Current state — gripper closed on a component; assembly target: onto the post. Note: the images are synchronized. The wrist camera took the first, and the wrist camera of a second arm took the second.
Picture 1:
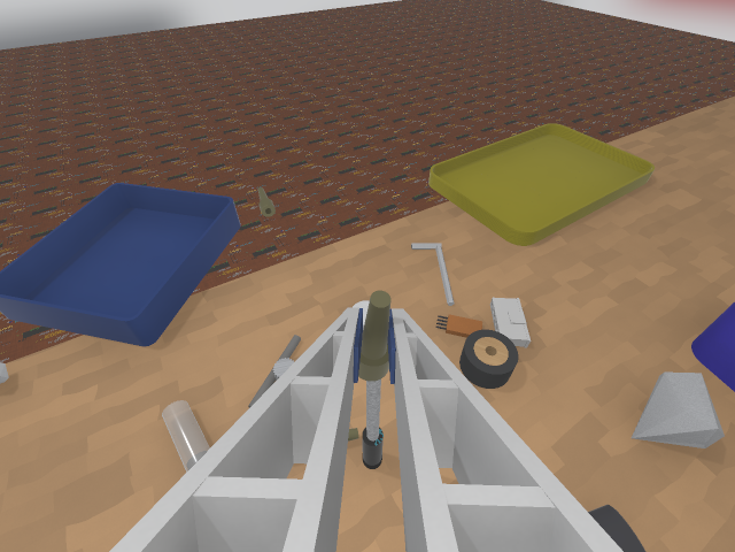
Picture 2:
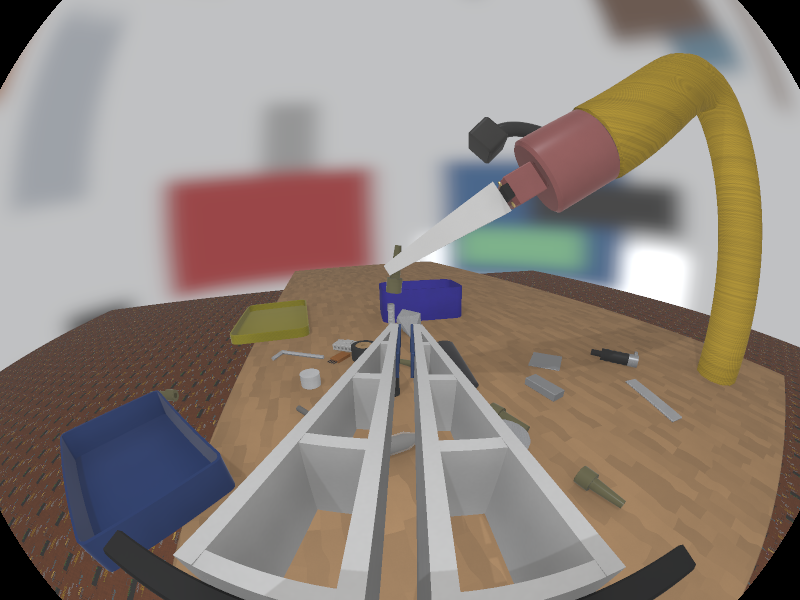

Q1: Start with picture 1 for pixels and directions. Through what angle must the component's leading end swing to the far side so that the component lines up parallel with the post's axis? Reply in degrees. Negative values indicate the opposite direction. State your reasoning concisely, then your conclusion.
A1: If it were straight, the component would be seen about 32° from end-on
It's seen about 25° from end-on
Its tail end leans 32 - 25 = 7° to the near side, so its leading end points to the far side
=> -7

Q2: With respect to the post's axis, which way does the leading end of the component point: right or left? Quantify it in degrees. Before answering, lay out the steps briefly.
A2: Leading end at (370, 363)
30 mm back along its center line: (377, 322)
If it were straight, that would be at (371, 312)
The difference has a component of 6.0 px right
At about 3.19 px/mm, that's 6.0 / 3.19 = 1.9 mm
Its tail end leans asin(1.9 / 30) = 4° that way, so its leading end points left
=> Left, 4°

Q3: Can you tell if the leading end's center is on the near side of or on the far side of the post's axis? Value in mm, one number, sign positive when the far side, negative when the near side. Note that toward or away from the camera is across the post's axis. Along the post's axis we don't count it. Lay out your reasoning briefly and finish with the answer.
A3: Picture 1: leading end at (370, 363), post at (373, 371)
Picture 2: leading end at (393, 292), post at (390, 303)
Let g be the gap along the axis, d the offset away from picture 1's camera, and s the offset to the right in picture 1
s ≈ -1.2 mm
In picture 1 it looks 3.0 mm out along the axis: 0.51 g + 0.86 d + 0.01 s = 3.0
In picture 2 it looks 10.6 mm out along the axis: 0.97 g + 0.07 d + 0.24 s = 10.6
Solving: g = 11.5 mm, d = -3.3 mm
=> -3.3

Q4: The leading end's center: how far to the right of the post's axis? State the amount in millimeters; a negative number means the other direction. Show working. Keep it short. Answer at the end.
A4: Leading end at (370, 363), post at (373, 371)
Gap along the axis ≈ 11.4 mm
Pushed straight on, it lands at (370, 379)
Its miss has a component of 2.9 px left
Scale that way ≈ 2.51 px/mm
Offset = 2.9 / 2.51 = 1.2 mm
=> -1.2
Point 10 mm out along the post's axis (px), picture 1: (374, 357)
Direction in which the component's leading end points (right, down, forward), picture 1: [-0.06, 0.61, 0.79]
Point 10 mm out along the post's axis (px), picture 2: (390, 293)
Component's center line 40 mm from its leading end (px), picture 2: (397, 248)
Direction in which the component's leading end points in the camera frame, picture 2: [-0.10, 0.97, 0.21]
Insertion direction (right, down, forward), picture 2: [0.03, 0.97, 0.24]
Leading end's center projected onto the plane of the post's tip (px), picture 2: (393, 304)
